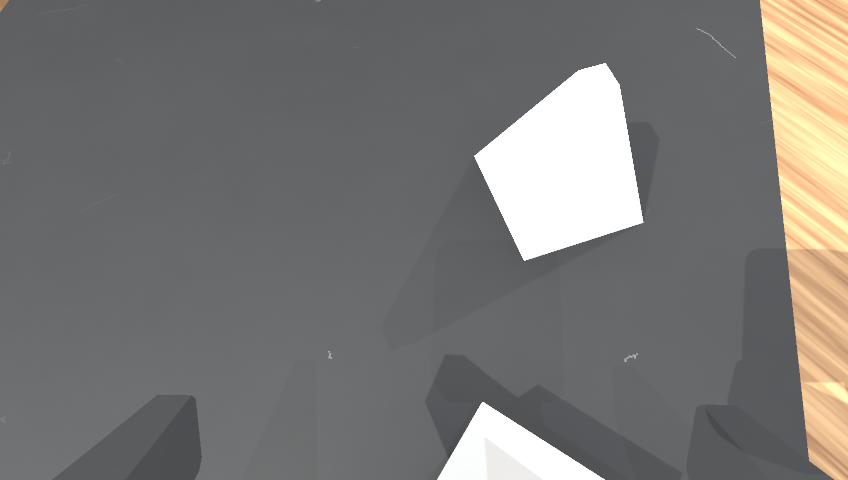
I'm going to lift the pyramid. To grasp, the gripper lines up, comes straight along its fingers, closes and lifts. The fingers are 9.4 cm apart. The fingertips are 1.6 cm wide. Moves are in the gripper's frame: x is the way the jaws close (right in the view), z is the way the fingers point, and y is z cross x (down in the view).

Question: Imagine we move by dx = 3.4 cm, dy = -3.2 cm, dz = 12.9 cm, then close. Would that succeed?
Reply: Yes

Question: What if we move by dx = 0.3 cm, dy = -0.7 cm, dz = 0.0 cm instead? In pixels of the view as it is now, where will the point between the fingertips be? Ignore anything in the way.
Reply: [464, 402]

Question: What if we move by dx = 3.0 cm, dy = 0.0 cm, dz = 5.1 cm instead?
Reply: [550, 322]

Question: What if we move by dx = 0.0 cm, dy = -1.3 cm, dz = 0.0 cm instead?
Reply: [447, 371]

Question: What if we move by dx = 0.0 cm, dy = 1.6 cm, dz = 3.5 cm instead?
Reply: [437, 402]

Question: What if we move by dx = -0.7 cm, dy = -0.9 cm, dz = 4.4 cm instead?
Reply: [414, 299]

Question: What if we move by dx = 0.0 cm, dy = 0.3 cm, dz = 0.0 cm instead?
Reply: [444, 447]

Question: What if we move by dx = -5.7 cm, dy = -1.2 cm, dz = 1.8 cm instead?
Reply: [175, 329]

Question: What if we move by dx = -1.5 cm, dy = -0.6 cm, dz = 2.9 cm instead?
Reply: [379, 333]
